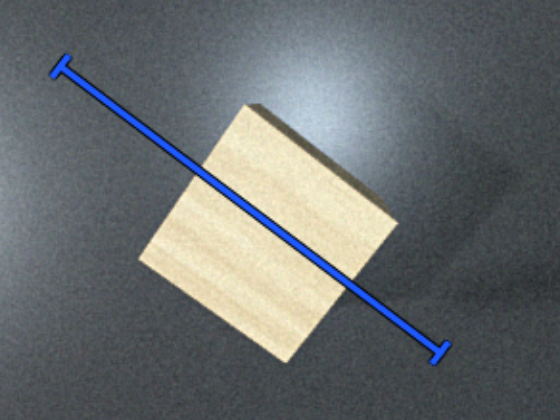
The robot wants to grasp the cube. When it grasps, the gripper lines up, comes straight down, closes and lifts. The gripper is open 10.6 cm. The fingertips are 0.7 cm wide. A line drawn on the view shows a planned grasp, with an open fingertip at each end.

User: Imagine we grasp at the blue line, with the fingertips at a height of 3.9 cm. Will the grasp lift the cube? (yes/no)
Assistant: yes
